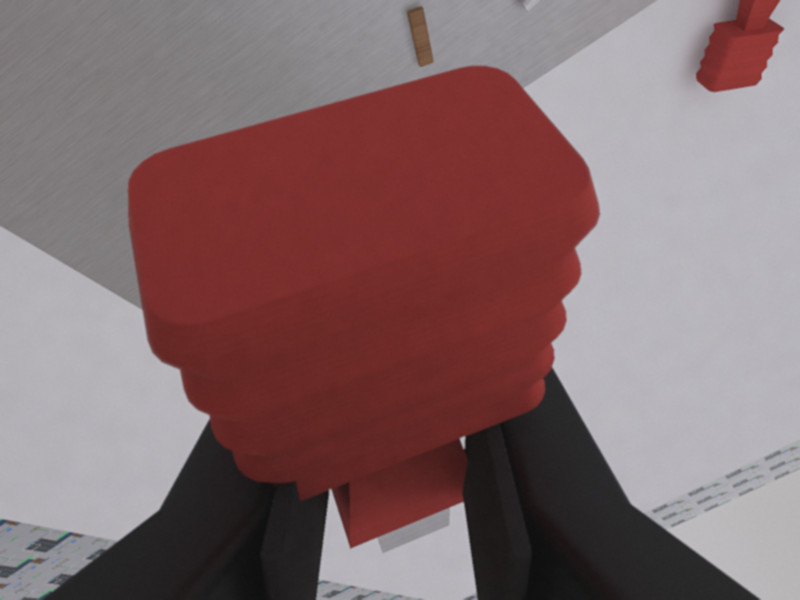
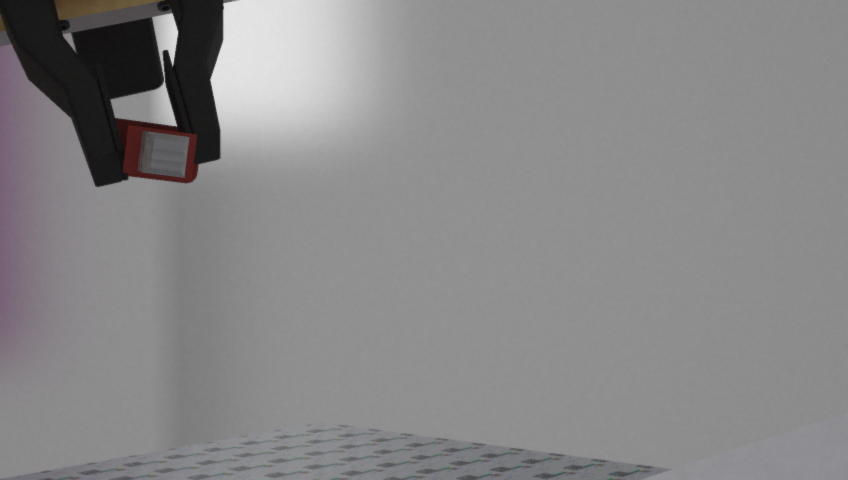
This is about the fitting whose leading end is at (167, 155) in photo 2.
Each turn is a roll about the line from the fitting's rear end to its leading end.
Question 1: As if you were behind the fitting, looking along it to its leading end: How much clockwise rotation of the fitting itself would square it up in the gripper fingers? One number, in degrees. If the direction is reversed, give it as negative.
20

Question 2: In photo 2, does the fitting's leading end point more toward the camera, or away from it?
toward

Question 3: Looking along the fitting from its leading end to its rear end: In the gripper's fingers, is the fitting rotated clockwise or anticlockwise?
clockwise
